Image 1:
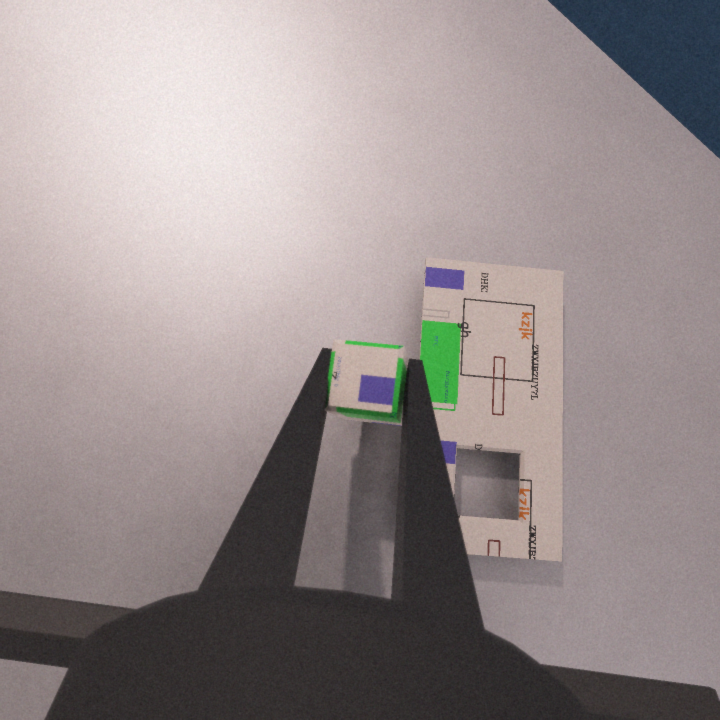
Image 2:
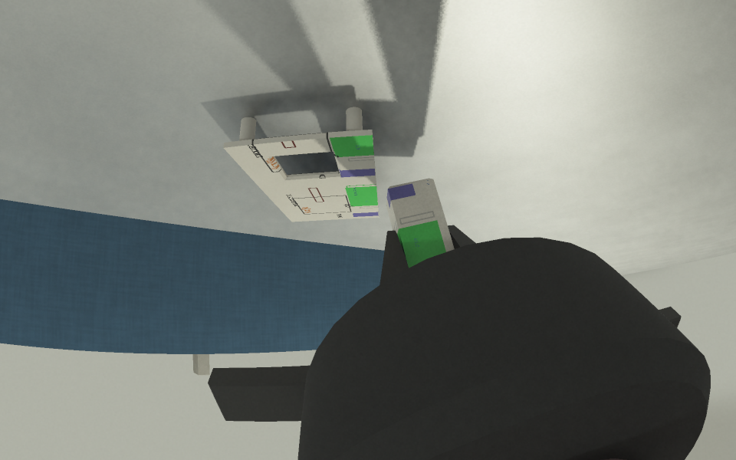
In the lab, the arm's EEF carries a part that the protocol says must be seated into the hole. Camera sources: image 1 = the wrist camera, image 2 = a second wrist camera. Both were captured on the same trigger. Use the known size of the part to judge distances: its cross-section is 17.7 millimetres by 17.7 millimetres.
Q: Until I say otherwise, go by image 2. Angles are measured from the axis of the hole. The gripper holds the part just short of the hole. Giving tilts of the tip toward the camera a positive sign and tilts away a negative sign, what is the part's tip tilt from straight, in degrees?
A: -3°

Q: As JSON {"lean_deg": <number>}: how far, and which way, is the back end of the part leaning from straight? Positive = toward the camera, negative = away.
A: {"lean_deg": 3}

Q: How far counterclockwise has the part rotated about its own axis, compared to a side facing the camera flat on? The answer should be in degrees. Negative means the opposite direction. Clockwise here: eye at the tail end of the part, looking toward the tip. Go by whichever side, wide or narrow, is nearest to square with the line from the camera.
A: -11

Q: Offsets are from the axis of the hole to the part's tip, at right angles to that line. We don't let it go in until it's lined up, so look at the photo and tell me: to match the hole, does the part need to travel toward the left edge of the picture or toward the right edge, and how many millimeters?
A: Toward the left edge, 36.2 mm

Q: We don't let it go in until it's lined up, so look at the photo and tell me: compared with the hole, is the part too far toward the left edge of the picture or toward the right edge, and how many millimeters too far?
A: Toward the right edge, 36.2 mm

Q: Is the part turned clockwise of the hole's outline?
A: Yes.

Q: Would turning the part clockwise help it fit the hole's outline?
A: No.

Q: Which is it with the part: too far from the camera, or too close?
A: Too far from the camera, 22.0 mm.

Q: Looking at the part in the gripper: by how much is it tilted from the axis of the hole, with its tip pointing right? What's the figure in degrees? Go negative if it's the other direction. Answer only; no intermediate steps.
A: -11

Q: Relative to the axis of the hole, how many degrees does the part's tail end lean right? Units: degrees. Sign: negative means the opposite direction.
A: 11
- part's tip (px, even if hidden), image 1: [378, 394]
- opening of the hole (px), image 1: [488, 483]
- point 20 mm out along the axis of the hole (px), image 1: [510, 486]
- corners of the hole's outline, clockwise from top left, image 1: [457, 447], [521, 453], [520, 520], [454, 515]
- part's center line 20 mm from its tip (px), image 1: [370, 385]
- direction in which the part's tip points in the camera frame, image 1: [0.13, 0.18, 0.97]
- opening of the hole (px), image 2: [307, 167]
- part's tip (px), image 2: [407, 189]
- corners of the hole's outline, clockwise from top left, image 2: [271, 157], [332, 152], [339, 175], [286, 179]
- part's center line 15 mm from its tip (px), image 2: [417, 225]
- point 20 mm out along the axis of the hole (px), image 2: [307, 223]
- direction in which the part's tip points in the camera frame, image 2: [-0.23, -0.94, 0.27]
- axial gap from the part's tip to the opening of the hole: 1.9 mm
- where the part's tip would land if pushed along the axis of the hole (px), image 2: [407, 185]
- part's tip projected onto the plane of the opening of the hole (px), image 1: [377, 394]

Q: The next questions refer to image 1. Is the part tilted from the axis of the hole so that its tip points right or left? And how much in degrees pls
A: 11° right

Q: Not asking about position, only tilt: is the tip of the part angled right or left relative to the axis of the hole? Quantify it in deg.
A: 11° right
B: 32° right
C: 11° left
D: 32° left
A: A
